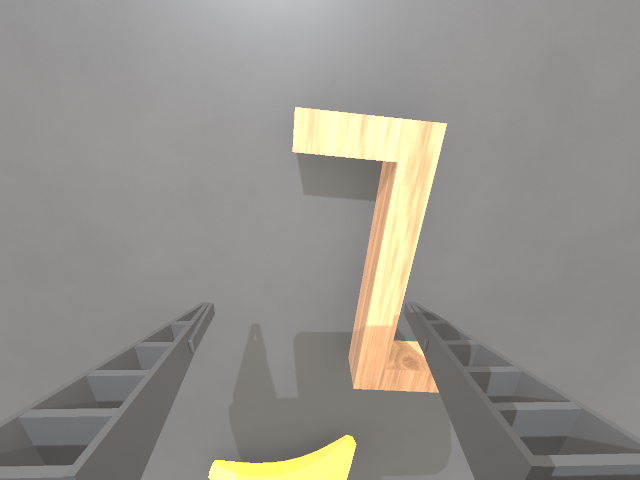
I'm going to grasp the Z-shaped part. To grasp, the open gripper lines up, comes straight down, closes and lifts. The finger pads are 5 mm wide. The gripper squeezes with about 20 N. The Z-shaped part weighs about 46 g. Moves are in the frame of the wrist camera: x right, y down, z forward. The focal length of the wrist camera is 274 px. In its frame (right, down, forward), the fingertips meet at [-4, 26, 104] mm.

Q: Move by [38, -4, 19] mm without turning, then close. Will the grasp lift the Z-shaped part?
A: No.
